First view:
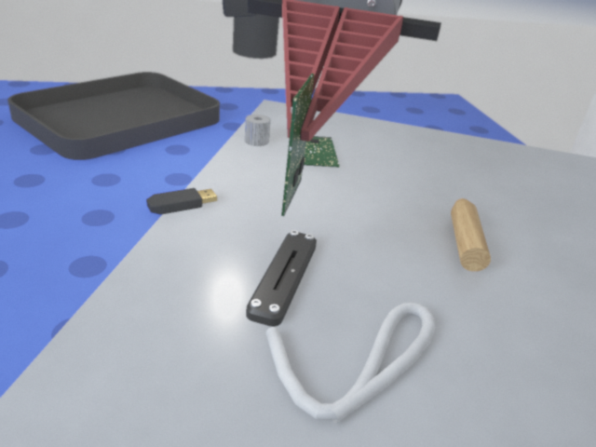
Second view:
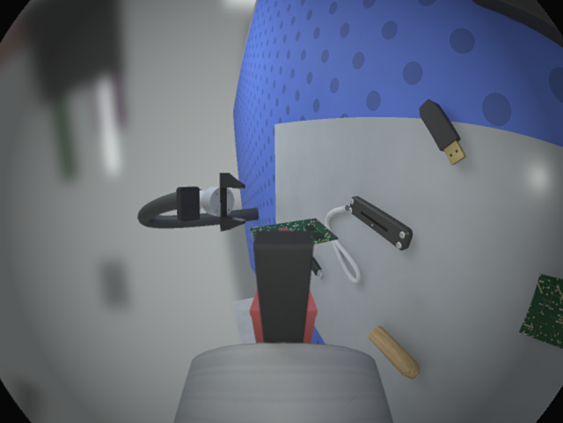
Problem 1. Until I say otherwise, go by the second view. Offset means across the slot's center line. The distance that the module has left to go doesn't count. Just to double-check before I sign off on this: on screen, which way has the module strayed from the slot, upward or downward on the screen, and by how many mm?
Upward, 2 mm

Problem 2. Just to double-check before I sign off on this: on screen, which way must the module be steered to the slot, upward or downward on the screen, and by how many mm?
Downward, 2 mm

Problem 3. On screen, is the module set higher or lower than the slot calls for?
higher

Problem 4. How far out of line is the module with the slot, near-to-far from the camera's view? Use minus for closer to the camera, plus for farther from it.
+3 mm

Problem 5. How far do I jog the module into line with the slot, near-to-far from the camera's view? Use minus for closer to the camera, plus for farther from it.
-3 mm

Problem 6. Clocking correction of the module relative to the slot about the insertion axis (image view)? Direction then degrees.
CW 3.1 deg

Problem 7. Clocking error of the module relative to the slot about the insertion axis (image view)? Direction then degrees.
CCW 3.1 deg
